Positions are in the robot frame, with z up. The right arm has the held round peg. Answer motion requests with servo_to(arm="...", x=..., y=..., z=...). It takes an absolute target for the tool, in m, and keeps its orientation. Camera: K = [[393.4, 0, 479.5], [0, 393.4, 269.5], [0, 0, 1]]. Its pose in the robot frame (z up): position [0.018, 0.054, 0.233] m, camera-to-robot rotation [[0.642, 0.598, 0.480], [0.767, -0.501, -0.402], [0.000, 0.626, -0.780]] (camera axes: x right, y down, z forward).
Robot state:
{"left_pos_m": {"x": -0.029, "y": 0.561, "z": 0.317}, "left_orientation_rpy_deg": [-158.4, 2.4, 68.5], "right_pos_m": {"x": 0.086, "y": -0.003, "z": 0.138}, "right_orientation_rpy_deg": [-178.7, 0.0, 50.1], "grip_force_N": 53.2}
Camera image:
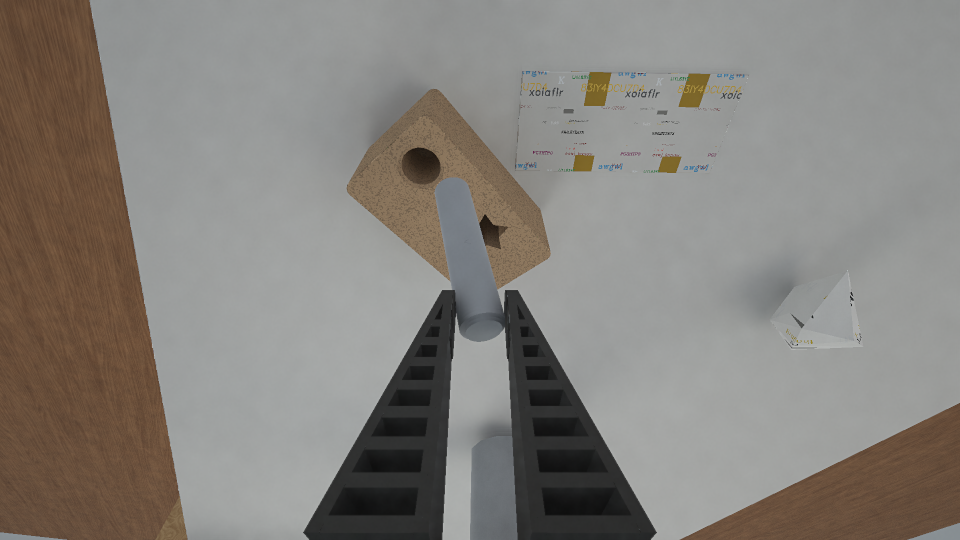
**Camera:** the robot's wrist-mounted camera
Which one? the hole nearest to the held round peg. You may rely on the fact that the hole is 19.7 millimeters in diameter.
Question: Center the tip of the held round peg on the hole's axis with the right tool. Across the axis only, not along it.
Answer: servo_to(arm="right", x=0.076, y=-0.017, z=0.138)

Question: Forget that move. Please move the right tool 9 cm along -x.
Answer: servo_to(arm="right", x=-0.004, y=-0.003, z=0.138)
